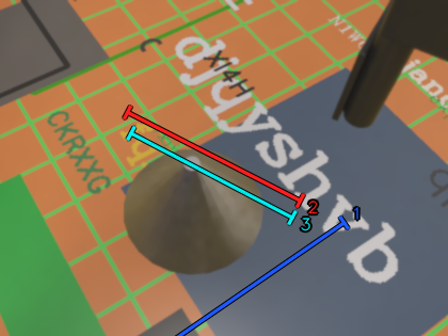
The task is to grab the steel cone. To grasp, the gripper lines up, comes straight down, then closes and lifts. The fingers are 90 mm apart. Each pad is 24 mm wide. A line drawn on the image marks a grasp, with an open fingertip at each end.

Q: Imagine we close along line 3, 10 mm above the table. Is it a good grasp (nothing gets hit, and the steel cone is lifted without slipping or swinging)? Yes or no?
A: No
